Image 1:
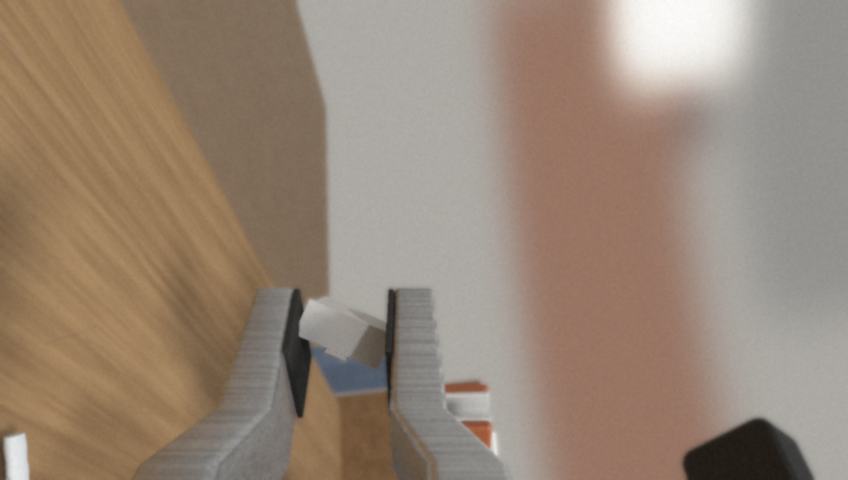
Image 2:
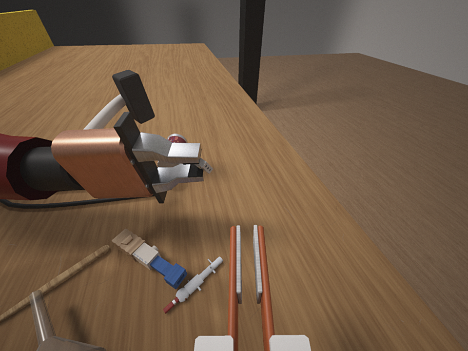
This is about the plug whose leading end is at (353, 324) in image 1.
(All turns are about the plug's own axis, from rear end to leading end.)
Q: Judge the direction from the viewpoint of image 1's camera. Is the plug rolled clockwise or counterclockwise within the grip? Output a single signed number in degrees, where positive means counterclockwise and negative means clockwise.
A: -23

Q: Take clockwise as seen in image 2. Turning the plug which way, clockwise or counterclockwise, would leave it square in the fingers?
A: clockwise

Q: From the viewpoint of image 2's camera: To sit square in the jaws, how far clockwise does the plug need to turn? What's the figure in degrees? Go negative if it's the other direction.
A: 23

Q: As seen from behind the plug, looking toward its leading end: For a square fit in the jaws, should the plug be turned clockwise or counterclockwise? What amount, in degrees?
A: 23° counterclockwise
